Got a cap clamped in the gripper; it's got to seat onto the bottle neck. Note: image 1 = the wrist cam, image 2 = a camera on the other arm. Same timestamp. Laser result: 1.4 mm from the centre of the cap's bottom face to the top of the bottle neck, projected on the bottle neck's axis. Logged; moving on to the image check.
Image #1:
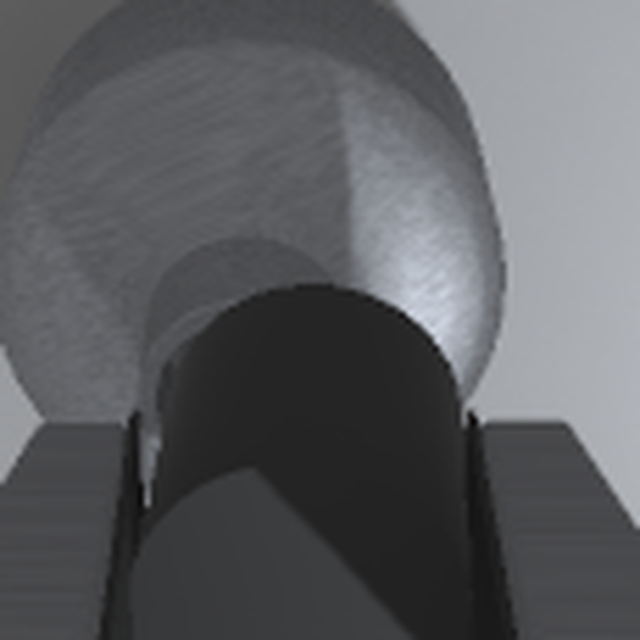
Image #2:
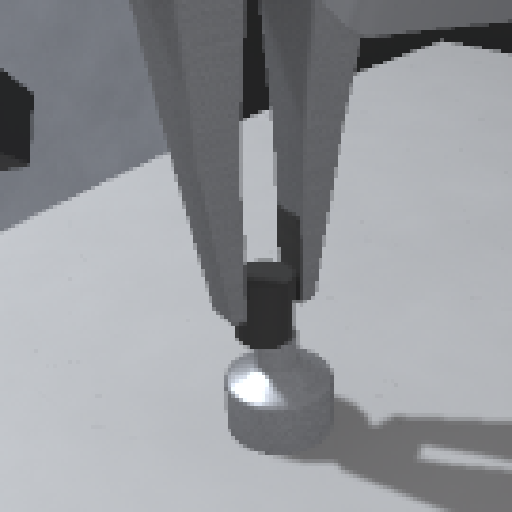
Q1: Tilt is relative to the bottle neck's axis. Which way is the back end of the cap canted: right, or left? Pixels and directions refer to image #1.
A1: It's canted left.

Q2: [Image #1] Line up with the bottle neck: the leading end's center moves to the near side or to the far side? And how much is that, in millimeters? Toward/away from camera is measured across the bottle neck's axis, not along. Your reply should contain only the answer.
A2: Near side, 0.3 mm

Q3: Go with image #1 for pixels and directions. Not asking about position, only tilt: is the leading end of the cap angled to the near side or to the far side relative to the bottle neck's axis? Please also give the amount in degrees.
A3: Near side, 1°
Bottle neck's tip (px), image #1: [244, 400]
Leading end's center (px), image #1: [315, 414]
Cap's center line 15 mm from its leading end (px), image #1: [305, 538]
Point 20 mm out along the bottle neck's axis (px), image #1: [239, 563]
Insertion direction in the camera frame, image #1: [-0.02, -0.43, 0.90]
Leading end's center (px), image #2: [264, 335]
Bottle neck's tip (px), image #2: [276, 334]
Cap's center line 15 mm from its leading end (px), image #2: [264, 294]
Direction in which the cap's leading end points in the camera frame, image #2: [-0.02, 0.82, 0.57]
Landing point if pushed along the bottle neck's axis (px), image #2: [264, 338]
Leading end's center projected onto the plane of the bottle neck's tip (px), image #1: [315, 405]

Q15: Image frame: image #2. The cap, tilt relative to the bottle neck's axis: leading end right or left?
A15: Left

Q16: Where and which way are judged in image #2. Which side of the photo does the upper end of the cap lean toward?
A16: The right.

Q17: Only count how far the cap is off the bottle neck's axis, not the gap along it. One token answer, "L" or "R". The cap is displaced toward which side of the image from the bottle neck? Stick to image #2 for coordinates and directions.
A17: L

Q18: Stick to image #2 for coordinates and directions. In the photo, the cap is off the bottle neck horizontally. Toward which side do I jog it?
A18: The right side
